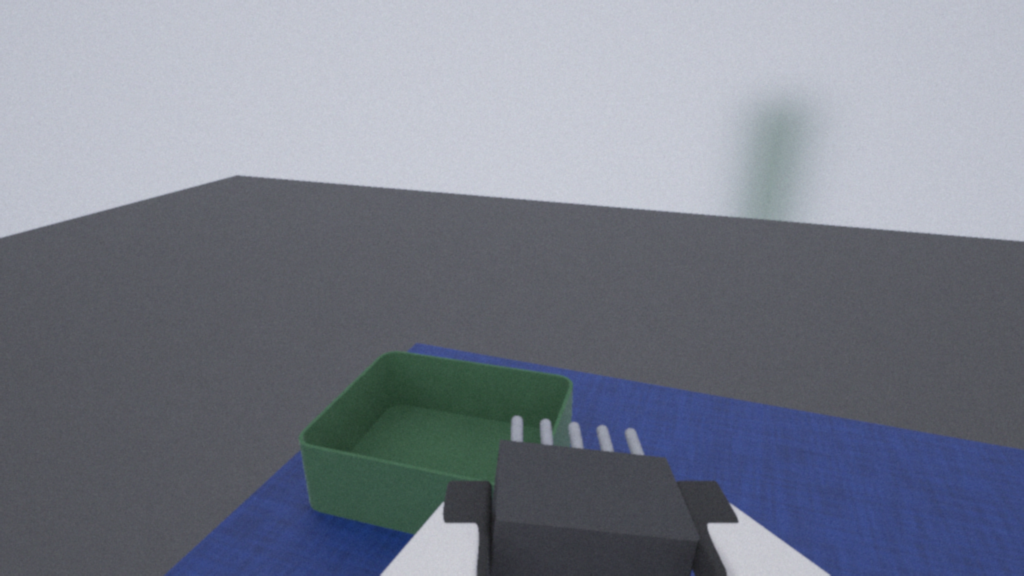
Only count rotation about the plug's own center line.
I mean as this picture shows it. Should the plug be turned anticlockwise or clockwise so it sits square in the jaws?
anticlockwise
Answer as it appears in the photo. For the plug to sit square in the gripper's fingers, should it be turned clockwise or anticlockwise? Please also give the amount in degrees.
anticlockwise, 7 degrees
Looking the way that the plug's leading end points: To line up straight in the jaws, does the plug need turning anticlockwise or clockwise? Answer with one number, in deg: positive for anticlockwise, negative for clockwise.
7
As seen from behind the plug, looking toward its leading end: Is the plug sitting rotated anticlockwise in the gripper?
no
